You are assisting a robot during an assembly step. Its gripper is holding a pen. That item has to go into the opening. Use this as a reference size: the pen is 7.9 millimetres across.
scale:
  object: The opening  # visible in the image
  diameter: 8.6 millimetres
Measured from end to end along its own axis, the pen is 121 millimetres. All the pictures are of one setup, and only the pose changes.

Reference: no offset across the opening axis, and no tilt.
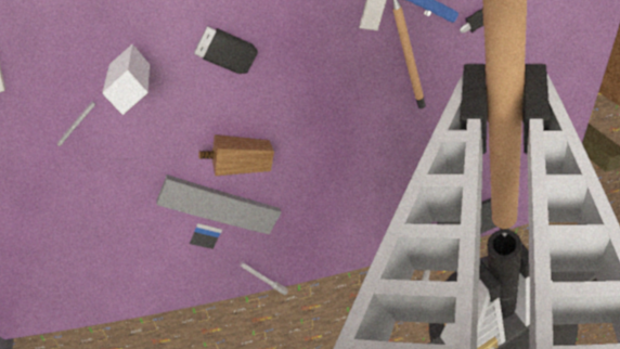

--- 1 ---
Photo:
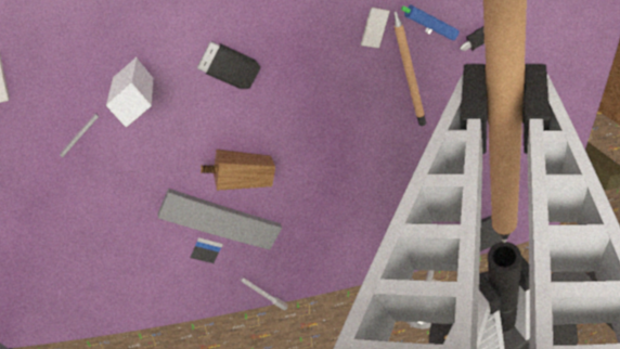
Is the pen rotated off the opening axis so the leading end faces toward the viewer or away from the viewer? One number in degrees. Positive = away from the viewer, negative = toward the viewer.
0

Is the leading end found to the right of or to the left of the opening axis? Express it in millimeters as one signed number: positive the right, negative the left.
-0.1

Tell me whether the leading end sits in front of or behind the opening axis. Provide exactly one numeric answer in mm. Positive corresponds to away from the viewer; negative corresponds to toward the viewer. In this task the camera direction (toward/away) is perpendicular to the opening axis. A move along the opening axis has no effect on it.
-0.1
